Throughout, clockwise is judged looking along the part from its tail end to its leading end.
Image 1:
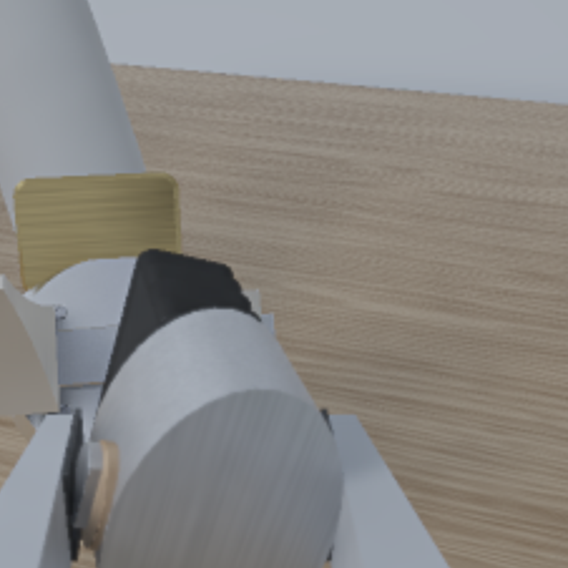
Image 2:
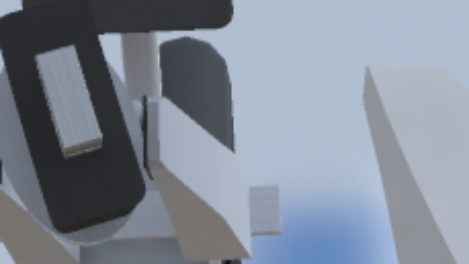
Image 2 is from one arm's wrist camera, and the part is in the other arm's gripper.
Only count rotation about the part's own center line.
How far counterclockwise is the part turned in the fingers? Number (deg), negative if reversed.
-16

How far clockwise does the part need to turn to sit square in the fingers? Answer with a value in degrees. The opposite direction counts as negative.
-16
